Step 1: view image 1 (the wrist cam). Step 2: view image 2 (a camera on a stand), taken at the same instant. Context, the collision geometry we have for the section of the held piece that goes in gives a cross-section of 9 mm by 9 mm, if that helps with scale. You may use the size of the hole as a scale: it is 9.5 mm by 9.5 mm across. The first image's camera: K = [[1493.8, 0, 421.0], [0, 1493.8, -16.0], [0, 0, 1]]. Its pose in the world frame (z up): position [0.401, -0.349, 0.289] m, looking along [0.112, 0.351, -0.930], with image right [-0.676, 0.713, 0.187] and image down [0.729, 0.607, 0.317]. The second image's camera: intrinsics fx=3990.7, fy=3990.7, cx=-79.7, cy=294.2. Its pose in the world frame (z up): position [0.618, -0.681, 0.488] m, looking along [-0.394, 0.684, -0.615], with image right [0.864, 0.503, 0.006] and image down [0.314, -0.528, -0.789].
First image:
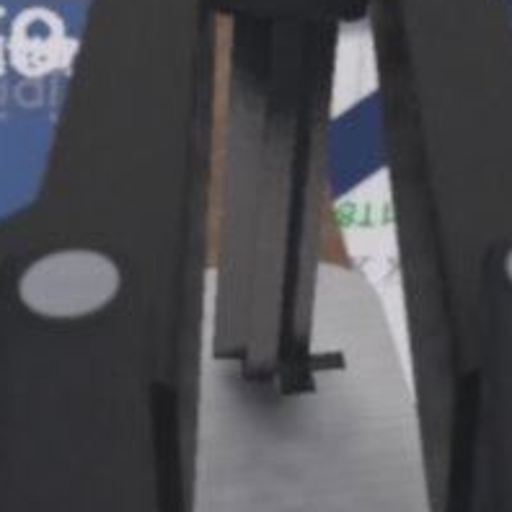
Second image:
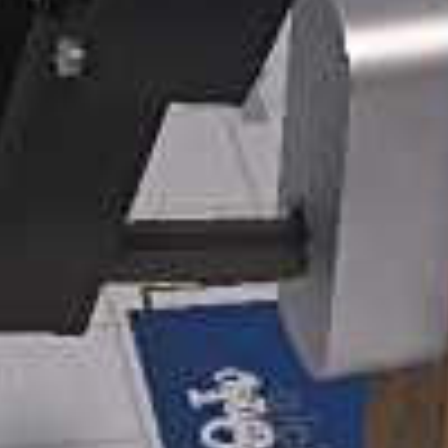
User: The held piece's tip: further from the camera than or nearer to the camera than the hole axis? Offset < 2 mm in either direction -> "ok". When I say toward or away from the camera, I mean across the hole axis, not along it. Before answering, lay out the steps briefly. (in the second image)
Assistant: The second image: tip at (301, 247), hole at (300, 225)
The first image: tip at (260, 354), hole at (294, 364)
Let g be the gap along the axis, d the offset away from the second image's camera, and s the offset downward in the second image
s ≈ 2.9 mm
In the second image it looks 0.1 mm out along the axis: 0.96 g + 0.28 d = 0.1
In the first image it looks -3.1 mm across the axis (right is positive): 0.72 d - 0.69 s = -3.1
Solving: g = 0.5 mm, d = -1.5 mm
Answer: ok
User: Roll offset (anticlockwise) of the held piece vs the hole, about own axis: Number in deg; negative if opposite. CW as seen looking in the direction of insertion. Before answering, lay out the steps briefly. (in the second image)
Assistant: Across its tip, its midline runs from (297, 272) to (306, 222)
Matched to the hole, that would run from (297, 274) to (306, 220)
So it's rolled about 5° clockwise
Answer: -5
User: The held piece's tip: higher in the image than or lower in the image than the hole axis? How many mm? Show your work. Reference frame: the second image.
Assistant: Tip at (301, 247), hole at (300, 225)
Gap along the axis ≈ 0.6 mm
Pushed straight in, it lands at (306, 247)
Its miss has a component of 21.8 px toward the bottom of the picture
Scale that way ≈ 7.54 px/mm
Offset = 21.8 / 7.54 = 2.9 mm
Answer: lower, 2.9 mm
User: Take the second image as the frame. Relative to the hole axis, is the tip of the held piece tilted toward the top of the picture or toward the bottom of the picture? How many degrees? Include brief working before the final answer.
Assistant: Tip at (301, 247)
20 mm back along its center line: (154, 251)
If it were straight, that would be at (156, 267)
The difference has a component of 15.9 px toward the top of the picture
At about 7.59 px/mm, that's 15.9 / 7.59 = 2.1 mm
Its rear end leans asin(2.1 / 20) = 6° that way, so its tip points toward the bottom of the picture
Answer: down, 6°
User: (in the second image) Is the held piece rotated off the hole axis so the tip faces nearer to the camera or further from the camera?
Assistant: nearer
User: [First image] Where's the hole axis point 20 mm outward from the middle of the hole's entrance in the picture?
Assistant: (288, 168)
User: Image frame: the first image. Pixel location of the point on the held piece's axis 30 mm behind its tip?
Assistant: (282, 61)
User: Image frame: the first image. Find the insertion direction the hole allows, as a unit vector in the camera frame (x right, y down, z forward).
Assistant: [0.00, 0.95, 0.32]
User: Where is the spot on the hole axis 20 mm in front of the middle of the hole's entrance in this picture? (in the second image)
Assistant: (155, 245)
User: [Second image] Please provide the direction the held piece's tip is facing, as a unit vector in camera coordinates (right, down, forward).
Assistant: [0.99, -0.03, 0.15]
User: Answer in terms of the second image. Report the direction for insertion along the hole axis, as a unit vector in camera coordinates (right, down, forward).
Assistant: [0.97, -0.13, 0.18]
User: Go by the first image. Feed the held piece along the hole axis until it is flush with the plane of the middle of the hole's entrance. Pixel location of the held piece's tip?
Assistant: (260, 360)
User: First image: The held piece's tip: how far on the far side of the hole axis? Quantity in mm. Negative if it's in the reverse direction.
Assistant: 1.1
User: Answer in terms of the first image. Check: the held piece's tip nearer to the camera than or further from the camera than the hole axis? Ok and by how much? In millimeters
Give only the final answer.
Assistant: further, 1.1 mm
